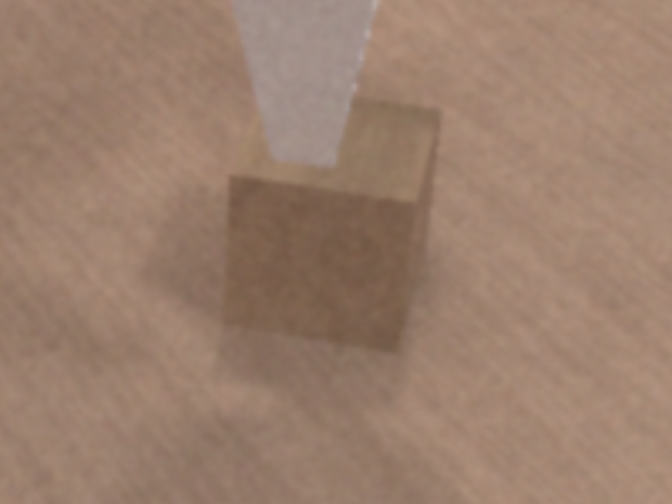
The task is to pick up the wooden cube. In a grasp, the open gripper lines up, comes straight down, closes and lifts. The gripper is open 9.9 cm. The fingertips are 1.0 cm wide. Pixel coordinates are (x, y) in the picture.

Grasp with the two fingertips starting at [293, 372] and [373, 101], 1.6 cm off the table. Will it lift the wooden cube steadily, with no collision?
Yes
